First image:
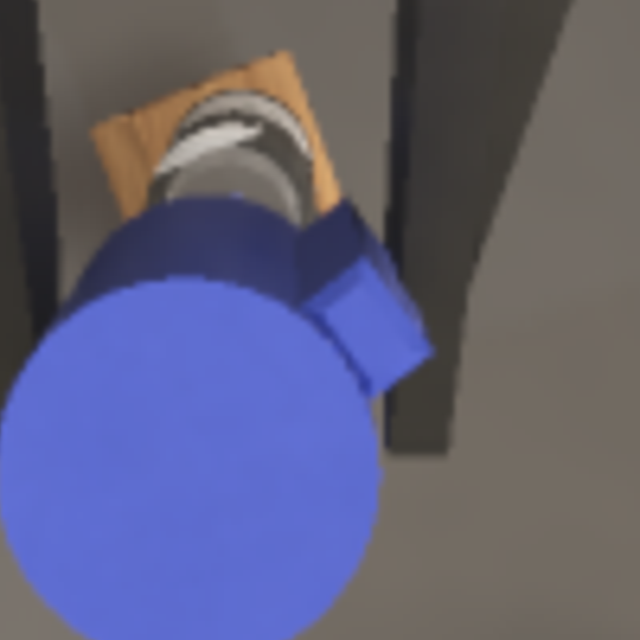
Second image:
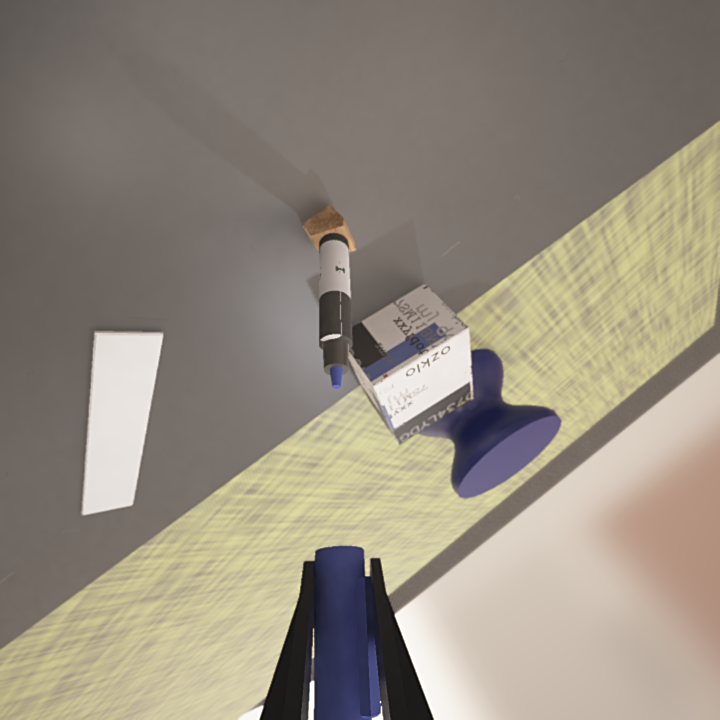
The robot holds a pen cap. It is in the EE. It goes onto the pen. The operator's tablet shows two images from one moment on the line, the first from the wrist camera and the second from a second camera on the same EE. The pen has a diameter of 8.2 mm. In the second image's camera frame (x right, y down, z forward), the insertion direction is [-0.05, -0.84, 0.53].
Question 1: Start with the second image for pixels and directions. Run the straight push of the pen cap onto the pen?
Yes. It's lined up and straight, so slide it straight on.
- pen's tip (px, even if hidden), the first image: [227, 241]
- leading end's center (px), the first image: [210, 344]
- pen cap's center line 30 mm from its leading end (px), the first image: [189, 467]
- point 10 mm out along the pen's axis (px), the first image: [224, 259]
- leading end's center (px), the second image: [339, 549]
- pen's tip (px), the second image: [336, 386]
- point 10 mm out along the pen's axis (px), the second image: [337, 418]
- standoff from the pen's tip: 44.2 mm
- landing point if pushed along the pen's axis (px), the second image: [336, 386]
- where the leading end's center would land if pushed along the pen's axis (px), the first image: [227, 241]
